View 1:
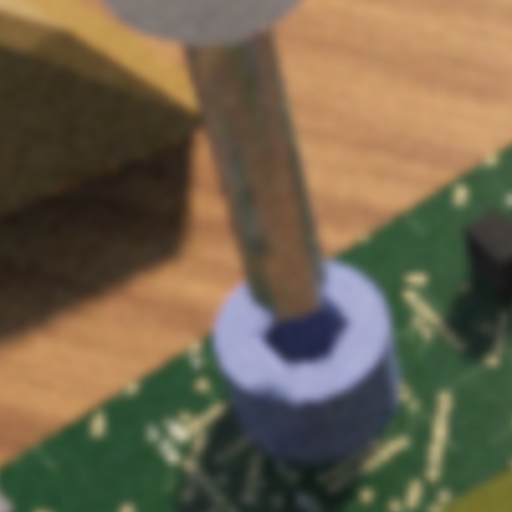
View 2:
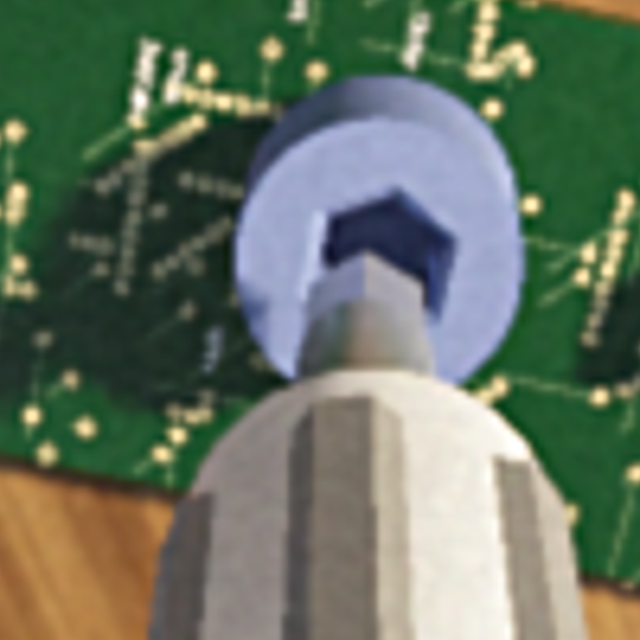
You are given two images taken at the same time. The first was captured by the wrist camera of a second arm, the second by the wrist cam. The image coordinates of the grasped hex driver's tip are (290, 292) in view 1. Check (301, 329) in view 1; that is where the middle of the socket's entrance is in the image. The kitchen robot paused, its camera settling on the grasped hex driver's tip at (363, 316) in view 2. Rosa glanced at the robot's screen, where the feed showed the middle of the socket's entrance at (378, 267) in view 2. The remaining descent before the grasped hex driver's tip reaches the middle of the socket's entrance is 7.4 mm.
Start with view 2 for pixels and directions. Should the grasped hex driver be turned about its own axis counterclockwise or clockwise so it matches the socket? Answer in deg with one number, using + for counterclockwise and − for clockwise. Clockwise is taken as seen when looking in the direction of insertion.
-11
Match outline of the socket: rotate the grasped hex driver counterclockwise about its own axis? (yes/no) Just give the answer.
no
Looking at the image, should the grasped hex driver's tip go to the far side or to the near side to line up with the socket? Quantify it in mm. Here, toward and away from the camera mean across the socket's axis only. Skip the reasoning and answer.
0.9 mm to the near side
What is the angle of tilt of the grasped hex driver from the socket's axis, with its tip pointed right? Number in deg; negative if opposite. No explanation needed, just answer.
-1
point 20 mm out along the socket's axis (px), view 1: (268, 195)
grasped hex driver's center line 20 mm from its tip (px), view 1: (254, 147)
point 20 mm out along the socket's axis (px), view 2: (377, 368)
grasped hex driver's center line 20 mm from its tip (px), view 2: (365, 421)
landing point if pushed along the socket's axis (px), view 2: (364, 281)
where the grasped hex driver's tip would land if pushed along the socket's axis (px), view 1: (302, 339)
